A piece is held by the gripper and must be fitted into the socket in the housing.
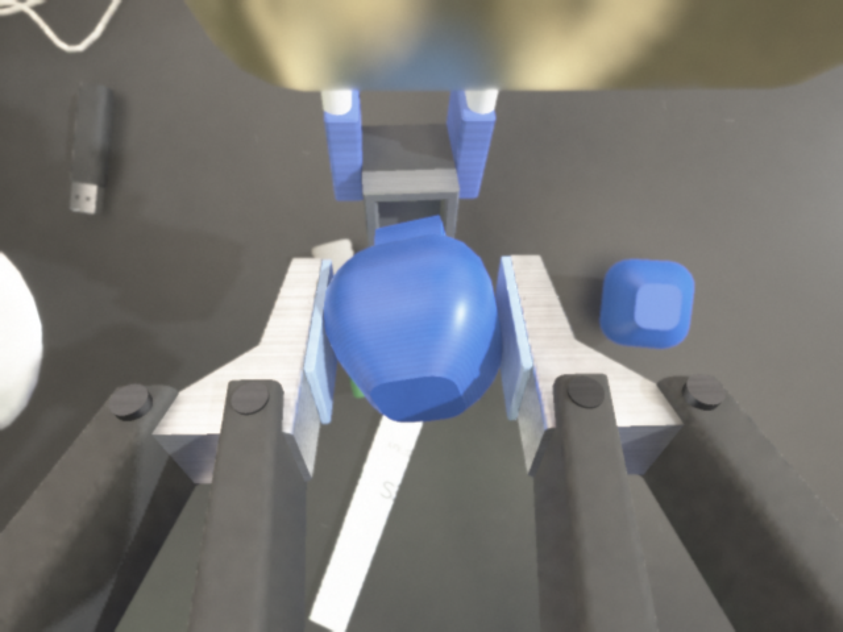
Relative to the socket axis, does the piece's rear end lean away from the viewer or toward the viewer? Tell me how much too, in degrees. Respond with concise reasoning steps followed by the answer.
Tip at x=415, y=244
30 mm back along its center line: x=418, y=378
If it were straight, that would be at x=430, y=381
The difference has a component of 3.4 px toward the viewer
At about 3.01 px/mm, that's 3.4 / 3.01 = 1.1 mm
Its rear end leans asin(1.1 / 30) = 2° that way, so its tip points away from the viewer
=> Toward, 2°
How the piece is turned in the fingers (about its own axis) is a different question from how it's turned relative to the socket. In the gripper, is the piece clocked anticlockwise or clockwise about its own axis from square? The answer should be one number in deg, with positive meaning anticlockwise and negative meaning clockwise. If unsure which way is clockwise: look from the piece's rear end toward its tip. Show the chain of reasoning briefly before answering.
Across its tip, its midline runs from x=387, y=250 to x=445, y=238
Square in the fingers, that would run from x=385, y=244 to x=445, y=243
So it's rolled about 15° anticlockwise
=> 15
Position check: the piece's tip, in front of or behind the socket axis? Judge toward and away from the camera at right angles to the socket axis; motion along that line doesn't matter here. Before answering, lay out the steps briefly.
Tip at x=415, y=244, socket at x=411, y=227
Gap along the axis ≈ 11.1 mm
Pushed straight in, it lands at x=411, y=205
Its miss has a component of 22.2 px toward the viewer
Scale that way ≈ 3.52 px/mm
Offset = 22.2 / 3.52 = 6.3 mm
=> In front
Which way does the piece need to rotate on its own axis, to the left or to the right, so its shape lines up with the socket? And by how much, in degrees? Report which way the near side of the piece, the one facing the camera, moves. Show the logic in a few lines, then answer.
Across its tip, its midline runs from x=387, y=250 to x=445, y=238
Matched to the socket, that would run from x=385, y=244 to x=445, y=244
So it's rolled about 16° to the left
=> Right, 16°
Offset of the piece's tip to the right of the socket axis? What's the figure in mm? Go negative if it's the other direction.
0.6
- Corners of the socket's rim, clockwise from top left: x=377, y=204, x=445, y=201, x=441, y=248, x=380, y=251
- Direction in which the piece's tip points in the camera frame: [-0.02, -0.79, 0.61]
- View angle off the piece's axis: 44°
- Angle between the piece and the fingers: 4°
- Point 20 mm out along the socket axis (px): x=418, y=300
